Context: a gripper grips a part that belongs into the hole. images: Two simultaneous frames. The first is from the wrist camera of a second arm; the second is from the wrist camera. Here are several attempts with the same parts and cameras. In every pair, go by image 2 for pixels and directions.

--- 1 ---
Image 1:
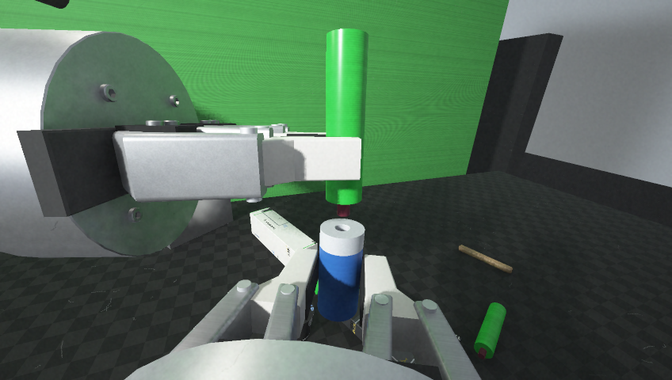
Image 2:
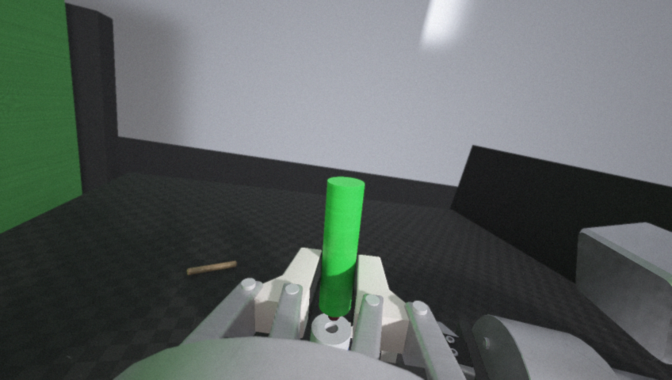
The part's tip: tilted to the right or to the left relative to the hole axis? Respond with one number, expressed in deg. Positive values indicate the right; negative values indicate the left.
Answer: 2
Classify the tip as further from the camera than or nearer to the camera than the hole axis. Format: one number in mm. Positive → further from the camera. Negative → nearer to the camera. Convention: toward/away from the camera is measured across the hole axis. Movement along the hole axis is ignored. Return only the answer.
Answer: 0
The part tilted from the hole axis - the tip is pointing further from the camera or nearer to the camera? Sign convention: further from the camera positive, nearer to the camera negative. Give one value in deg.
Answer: 2

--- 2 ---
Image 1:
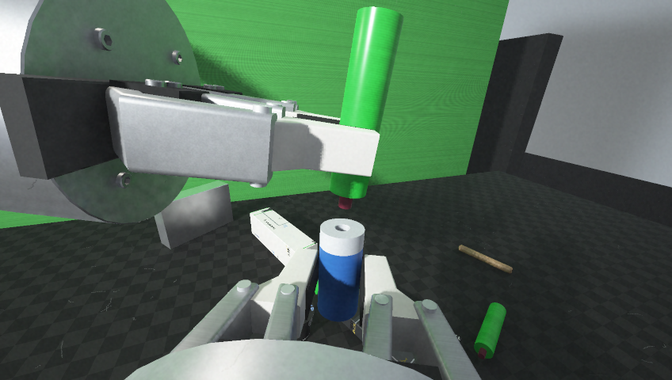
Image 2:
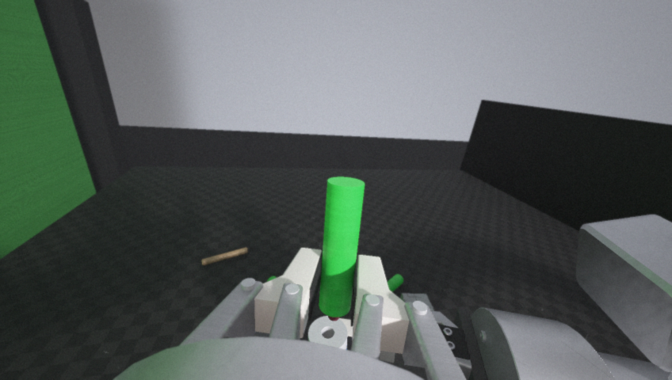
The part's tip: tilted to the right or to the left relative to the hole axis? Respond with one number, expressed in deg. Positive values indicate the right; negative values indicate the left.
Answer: -4
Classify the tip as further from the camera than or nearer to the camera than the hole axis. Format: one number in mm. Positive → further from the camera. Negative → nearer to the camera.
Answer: 0
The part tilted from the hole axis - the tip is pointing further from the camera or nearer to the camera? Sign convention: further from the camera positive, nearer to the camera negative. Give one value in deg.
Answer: -6
